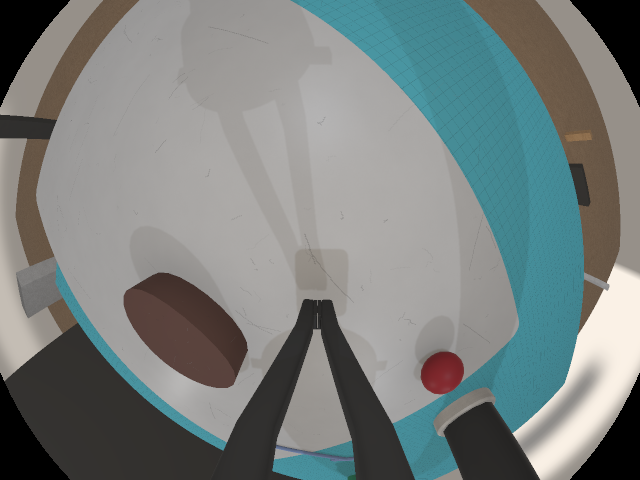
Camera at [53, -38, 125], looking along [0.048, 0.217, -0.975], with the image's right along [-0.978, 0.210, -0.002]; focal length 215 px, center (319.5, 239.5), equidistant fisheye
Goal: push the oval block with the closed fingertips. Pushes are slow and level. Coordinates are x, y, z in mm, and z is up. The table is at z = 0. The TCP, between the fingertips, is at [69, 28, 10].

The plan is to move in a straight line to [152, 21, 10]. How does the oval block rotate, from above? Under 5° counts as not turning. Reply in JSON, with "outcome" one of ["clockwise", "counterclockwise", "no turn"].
{"outcome": "counterclockwise"}
